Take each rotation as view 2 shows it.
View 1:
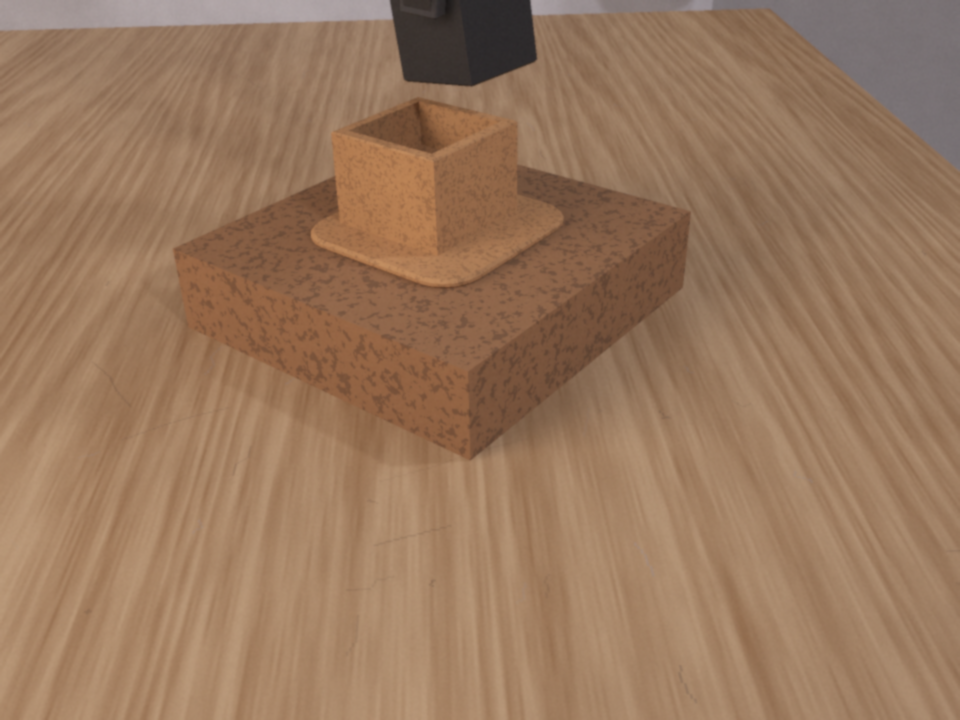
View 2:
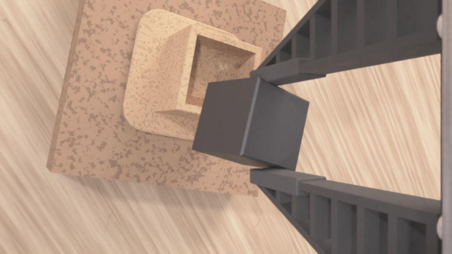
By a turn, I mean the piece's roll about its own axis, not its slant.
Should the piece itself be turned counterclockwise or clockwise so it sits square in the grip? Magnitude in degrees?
16° counterclockwise
